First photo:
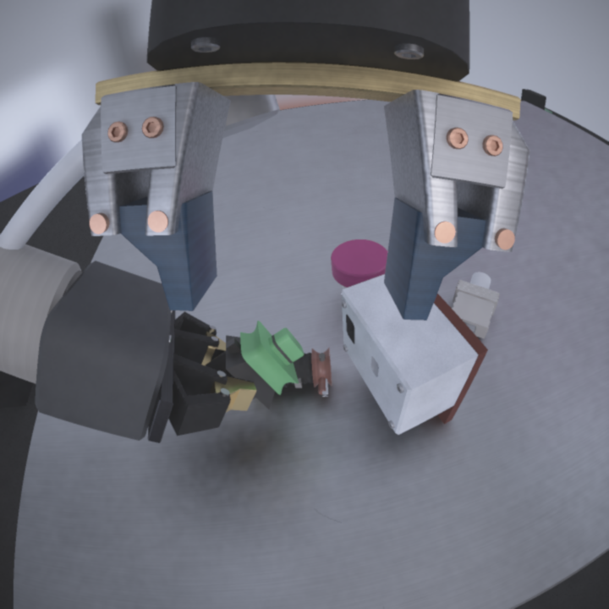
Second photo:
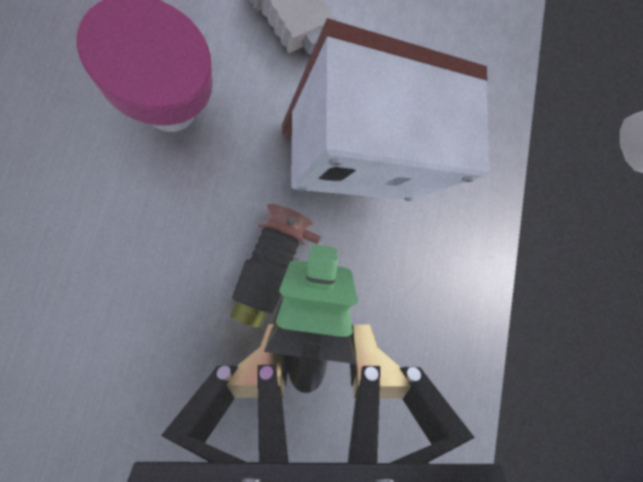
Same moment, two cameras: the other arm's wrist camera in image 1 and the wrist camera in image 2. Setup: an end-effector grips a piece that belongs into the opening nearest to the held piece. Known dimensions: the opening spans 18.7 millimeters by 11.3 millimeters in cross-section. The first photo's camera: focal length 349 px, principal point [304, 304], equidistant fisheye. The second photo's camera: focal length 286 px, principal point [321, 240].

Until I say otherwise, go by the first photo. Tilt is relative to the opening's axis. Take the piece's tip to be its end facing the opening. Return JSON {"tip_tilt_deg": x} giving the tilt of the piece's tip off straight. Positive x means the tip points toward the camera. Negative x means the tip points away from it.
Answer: {"tip_tilt_deg": 18}

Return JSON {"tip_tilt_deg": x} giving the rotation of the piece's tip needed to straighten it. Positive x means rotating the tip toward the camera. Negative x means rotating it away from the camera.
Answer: {"tip_tilt_deg": -18}

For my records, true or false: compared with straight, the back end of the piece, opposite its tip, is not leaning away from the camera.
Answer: False

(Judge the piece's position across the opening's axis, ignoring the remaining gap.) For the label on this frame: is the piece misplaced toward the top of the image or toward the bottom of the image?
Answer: Top

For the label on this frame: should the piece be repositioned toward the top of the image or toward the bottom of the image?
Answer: Bottom

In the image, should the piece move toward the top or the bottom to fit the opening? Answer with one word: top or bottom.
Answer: bottom

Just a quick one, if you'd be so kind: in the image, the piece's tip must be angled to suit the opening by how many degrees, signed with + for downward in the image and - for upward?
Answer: +12°

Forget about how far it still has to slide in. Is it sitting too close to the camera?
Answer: No

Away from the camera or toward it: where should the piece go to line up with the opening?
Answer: Toward it

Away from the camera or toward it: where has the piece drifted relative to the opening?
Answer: Away from it
